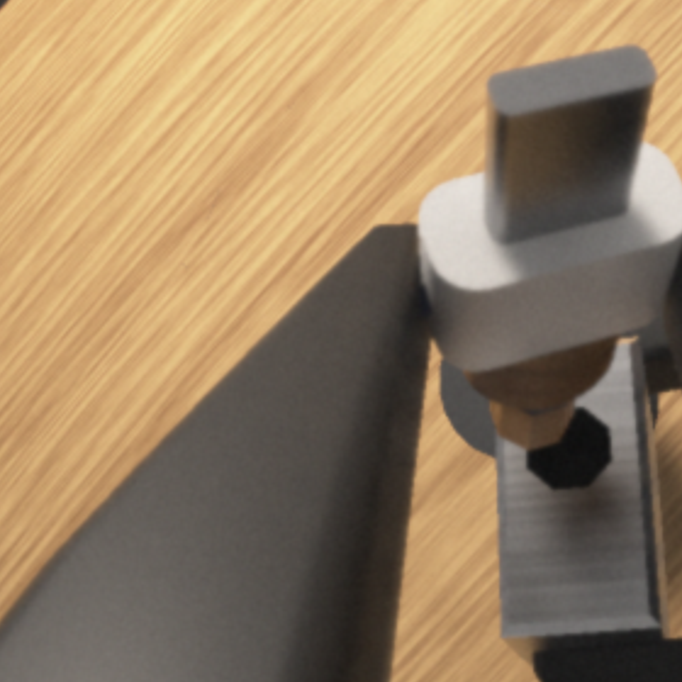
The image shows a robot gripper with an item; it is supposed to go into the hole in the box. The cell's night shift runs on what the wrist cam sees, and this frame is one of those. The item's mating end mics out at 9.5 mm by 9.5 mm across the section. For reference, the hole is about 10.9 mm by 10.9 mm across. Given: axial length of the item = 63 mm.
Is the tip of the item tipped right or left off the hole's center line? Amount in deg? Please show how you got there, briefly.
Tip at [530, 415]
50 mm back along its center line: [560, 181]
If it were straight, that would be at [439, 200]
The difference has a component of 119.5 px right
At about 11.93 px/mm, that's 119.5 / 11.93 = 10.0 mm
Its tail end leans asin(10.0 / 50) = 12° that way, so its tip points left
Final answer: 12 deg left
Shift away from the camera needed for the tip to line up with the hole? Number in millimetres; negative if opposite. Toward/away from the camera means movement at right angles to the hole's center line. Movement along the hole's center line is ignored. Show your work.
Tip at [530, 415], hole at [568, 448]
Gap along the axis ≈ 6.2 mm
Pushed straight in, it lands at [537, 432]
Its miss has a component of 25.5 px farther from the camera
Scale that way ≈ 7.32 px/mm
Offset = 25.5 / 7.32 = 3.5 mm
Final answer: -3.5
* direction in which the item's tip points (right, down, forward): [-0.03, 0.44, 0.90]
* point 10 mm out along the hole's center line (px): [558, 420]
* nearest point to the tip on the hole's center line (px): [562, 431]
